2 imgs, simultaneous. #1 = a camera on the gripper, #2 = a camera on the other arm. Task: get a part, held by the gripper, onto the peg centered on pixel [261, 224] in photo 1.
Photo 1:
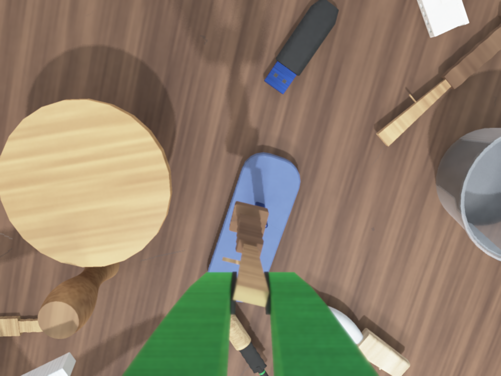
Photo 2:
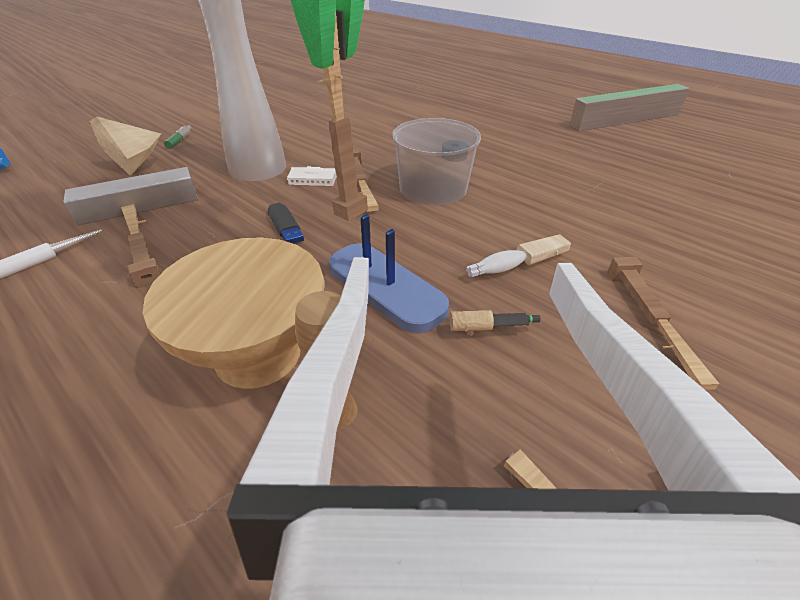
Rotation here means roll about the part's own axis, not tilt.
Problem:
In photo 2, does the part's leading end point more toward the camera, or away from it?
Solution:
Away

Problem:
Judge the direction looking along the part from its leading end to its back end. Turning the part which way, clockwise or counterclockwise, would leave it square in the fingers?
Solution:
Clockwise

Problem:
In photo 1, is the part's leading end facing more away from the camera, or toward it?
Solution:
Away
